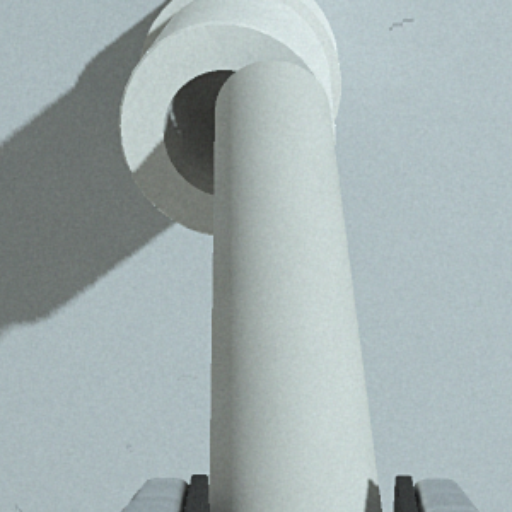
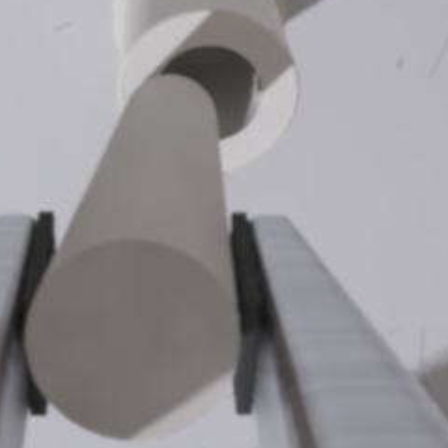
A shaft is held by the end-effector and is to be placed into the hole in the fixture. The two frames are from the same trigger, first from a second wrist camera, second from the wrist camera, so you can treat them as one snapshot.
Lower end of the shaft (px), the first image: [272, 113]
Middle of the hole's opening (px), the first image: [227, 135]
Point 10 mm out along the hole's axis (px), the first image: [222, 153]
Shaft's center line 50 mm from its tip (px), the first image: [285, 340]
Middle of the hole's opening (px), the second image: [208, 95]
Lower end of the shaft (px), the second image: [169, 121]
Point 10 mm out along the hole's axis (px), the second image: [211, 120]
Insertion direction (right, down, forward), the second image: [-0.04, -0.49, 0.87]
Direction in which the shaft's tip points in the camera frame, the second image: [0.01, -0.20, 0.98]
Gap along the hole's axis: 3 mm
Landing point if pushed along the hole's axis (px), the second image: [169, 114]
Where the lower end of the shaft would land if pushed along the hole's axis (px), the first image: [273, 109]
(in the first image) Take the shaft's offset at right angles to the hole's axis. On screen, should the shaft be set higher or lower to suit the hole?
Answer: lower
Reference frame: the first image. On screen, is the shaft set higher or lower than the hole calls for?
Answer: higher
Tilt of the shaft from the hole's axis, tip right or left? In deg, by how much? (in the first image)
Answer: Left, 3°
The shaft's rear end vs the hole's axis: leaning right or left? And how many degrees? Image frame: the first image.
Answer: Right, 3°
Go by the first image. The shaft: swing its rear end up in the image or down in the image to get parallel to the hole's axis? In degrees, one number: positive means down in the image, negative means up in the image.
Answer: -17
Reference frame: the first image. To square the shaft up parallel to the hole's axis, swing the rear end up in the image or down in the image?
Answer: Up
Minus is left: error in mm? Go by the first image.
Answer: 7 mm
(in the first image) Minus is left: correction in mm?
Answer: -7 mm
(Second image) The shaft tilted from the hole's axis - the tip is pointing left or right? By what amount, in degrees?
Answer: Right, 1°
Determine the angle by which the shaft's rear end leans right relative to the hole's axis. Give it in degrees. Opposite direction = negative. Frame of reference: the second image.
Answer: -1
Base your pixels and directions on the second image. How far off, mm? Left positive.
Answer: 7 mm
